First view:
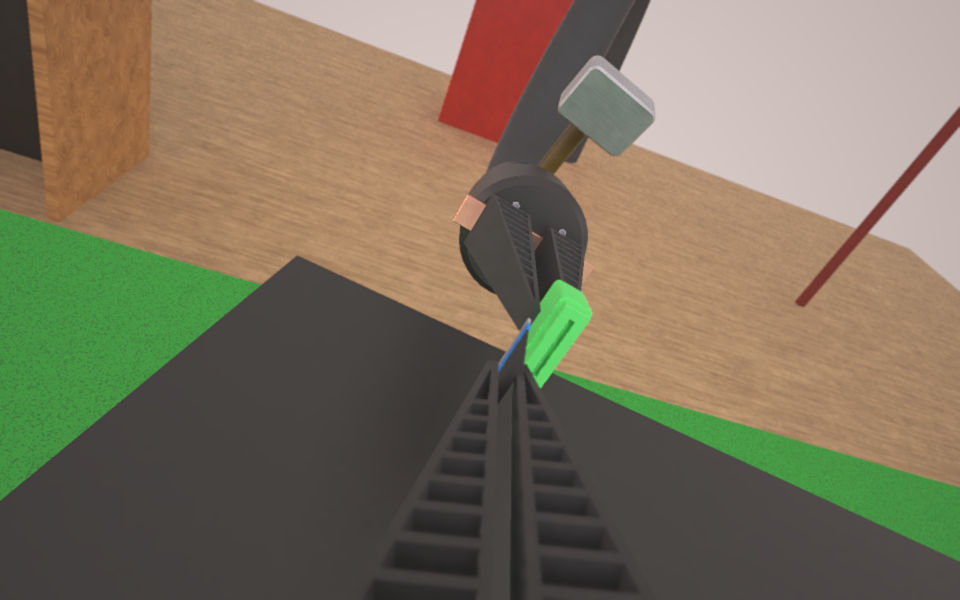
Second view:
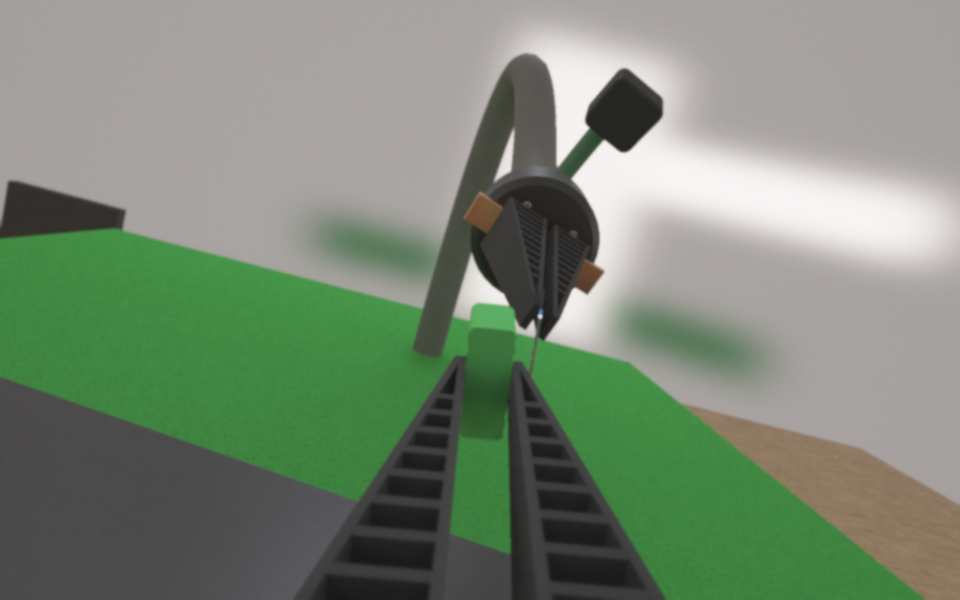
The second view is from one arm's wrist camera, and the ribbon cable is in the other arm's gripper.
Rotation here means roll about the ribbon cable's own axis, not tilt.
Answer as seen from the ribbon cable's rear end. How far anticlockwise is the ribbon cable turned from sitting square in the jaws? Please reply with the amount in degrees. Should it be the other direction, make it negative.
-24
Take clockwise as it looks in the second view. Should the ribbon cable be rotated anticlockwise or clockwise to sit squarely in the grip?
clockwise
